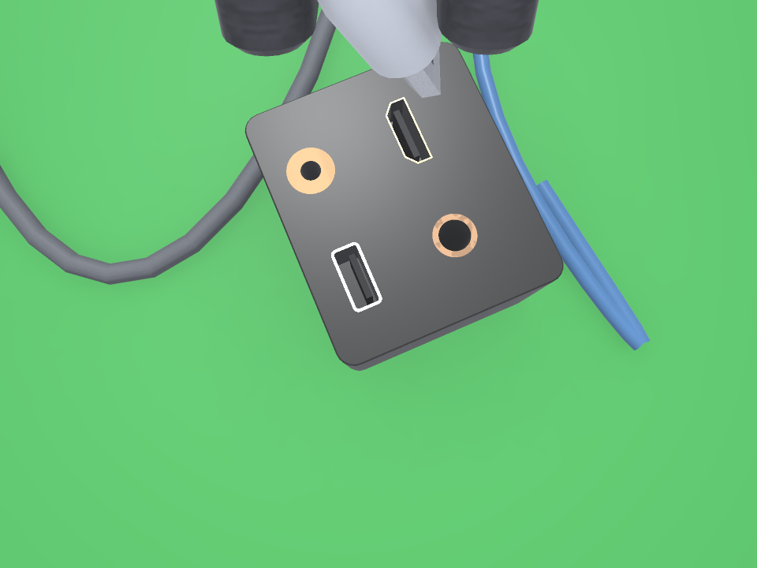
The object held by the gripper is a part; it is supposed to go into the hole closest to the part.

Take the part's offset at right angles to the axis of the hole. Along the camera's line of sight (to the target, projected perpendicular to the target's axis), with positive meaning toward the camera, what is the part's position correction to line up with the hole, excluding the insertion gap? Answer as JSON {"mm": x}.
{"mm": -6.1}
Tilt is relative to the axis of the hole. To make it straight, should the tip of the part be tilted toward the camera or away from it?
The tip should be tilted 7° toward the camera.
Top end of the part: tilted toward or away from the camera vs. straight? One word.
toward
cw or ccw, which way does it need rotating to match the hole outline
ccw
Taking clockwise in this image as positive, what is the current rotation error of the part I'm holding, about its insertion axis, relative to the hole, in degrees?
+23°
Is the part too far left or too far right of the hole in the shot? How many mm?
Right, 1.3 mm
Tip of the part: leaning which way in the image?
Right
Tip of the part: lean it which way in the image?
Left
